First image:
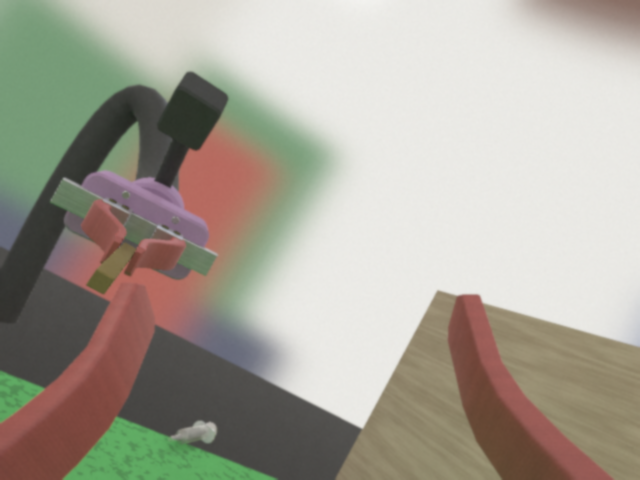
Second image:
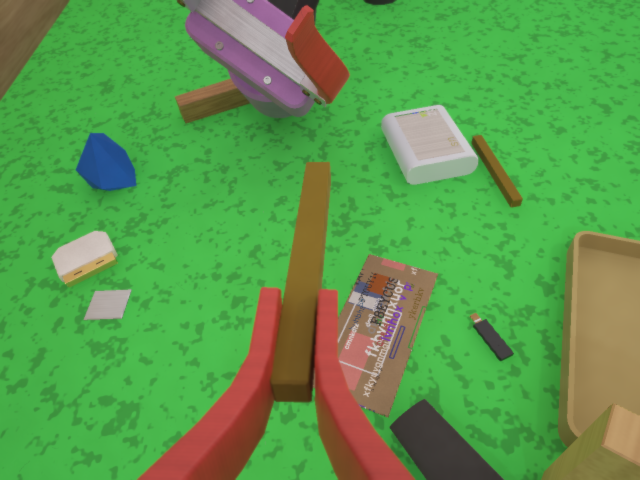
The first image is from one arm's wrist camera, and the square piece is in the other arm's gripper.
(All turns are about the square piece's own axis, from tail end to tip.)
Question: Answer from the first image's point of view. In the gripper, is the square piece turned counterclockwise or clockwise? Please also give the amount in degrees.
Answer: clockwise, 5 deg
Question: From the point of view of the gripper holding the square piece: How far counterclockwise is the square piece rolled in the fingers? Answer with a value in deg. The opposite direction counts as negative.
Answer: 5
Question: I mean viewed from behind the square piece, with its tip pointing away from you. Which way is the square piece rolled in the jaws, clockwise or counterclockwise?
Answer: counterclockwise
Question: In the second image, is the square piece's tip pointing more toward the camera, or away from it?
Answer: away
